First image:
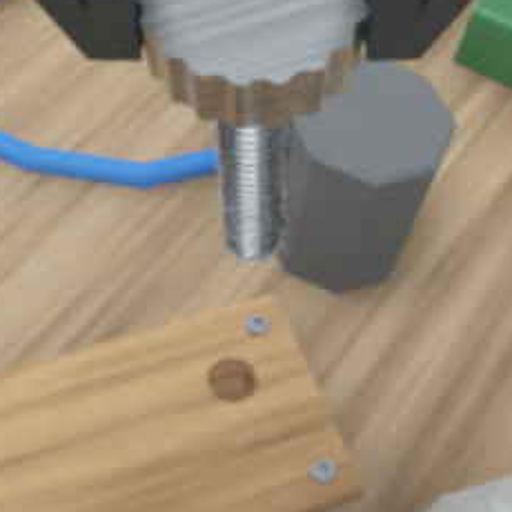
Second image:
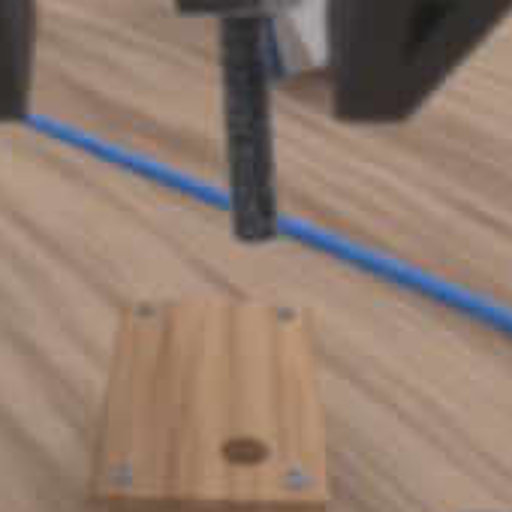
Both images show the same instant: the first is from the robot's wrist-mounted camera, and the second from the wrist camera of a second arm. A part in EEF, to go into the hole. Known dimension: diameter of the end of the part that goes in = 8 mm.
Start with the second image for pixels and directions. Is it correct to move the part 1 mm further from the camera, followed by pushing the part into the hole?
No. That move goes the wrong way. Tilt the part's back end 5.2 degrees to the right and 8.6 degrees nearer to the camera, pivoting on its tip. Move the part 1 mm nearer to the camera. Then slide it straight in.
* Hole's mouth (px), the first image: x=232, y=379
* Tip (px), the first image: x=252, y=236
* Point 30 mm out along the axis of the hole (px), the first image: x=250, y=283
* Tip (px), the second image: x=255, y=237
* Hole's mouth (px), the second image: x=244, y=451
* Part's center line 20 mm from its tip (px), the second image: x=247, y=112
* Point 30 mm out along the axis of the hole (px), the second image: x=250, y=300
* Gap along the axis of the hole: 41 mm
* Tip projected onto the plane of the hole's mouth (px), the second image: x=246, y=448
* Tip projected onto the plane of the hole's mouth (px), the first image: x=227, y=379
